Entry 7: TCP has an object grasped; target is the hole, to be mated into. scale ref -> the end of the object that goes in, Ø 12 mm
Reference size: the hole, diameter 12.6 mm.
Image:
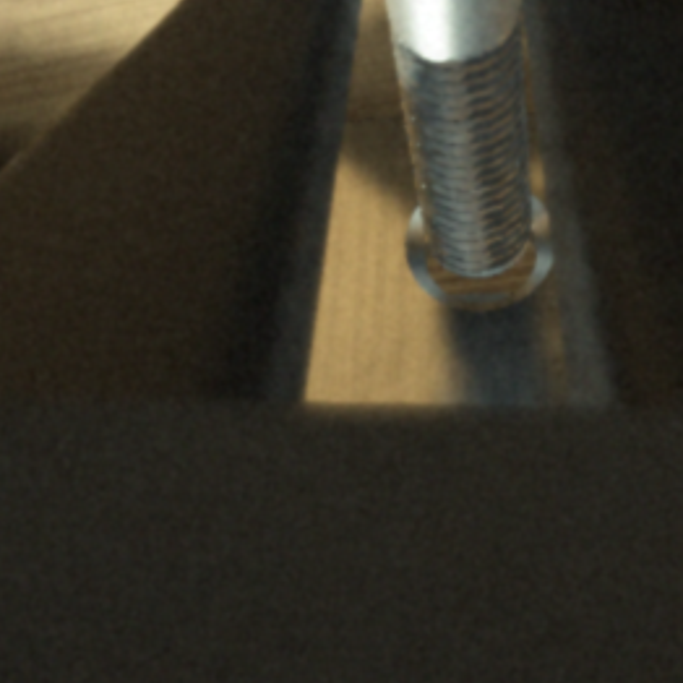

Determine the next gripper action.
It's lined up and straight, so push it straight in.
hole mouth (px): [479, 241]
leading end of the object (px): [478, 231]
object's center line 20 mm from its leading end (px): [466, 124]
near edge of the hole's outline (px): [485, 293]
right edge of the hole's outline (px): [536, 234]
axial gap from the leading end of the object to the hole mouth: 2 mm
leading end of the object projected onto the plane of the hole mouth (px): [480, 243]
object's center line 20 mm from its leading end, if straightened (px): [466, 124]
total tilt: 0°
